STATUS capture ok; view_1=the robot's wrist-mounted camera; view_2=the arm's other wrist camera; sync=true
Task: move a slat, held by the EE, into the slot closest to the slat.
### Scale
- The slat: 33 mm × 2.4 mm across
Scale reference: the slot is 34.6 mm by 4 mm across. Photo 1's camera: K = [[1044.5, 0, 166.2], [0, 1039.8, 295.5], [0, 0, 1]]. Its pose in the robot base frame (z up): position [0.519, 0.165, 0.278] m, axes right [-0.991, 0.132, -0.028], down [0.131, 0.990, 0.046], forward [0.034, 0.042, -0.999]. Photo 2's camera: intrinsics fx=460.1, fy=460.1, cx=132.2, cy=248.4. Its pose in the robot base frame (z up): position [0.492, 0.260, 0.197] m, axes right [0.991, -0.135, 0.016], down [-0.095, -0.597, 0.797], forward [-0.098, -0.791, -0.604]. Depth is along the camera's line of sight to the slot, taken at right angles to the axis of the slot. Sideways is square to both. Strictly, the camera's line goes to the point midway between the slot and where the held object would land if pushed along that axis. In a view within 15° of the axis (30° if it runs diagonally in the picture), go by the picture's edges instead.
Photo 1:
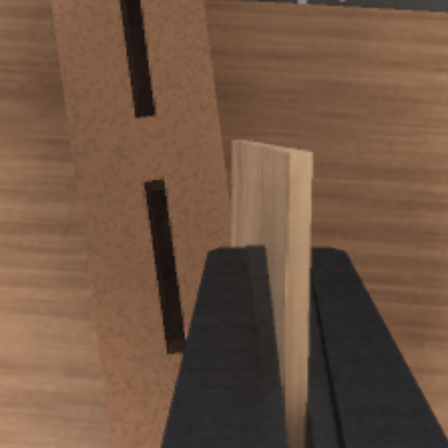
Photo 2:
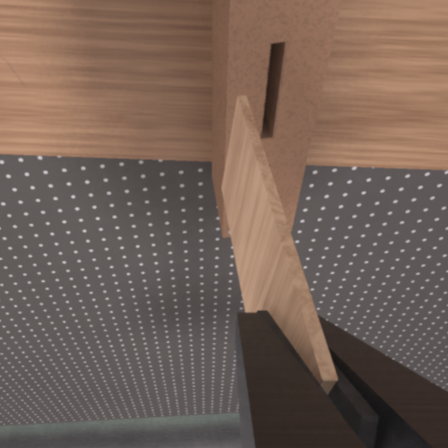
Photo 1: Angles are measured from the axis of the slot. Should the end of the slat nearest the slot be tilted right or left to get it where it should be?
right

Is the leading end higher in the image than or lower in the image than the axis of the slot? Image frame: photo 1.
Higher

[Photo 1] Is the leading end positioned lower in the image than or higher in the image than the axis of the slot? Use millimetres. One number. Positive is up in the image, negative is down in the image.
6.8

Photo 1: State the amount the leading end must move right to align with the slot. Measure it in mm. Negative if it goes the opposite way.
-13.6

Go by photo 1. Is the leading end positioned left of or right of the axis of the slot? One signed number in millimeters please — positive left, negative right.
-13.6

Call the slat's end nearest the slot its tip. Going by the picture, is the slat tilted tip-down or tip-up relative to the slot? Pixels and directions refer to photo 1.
tip-up

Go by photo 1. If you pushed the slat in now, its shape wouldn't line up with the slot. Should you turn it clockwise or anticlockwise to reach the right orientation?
Turn it anticlockwise.

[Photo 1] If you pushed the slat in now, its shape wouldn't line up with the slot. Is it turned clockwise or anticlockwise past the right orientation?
It's turned clockwise past it.
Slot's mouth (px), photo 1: [165, 267]
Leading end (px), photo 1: [238, 231]
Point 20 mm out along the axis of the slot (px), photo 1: [162, 269]
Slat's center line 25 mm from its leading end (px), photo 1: [248, 247]
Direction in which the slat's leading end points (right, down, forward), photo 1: [0.00, -0.16, 0.99]
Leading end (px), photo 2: [232, 145]
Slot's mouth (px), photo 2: [272, 95]
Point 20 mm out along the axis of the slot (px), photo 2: [286, 137]
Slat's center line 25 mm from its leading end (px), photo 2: [245, 198]
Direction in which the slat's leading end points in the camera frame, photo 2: [0.01, -0.72, 0.69]
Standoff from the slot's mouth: 15.3 mm
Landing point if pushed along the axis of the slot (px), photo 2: [225, 114]
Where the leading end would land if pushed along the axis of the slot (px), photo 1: [234, 232]

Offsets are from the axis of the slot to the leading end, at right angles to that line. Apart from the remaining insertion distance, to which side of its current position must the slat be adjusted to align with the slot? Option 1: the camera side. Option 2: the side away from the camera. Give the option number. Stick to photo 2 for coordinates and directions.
1
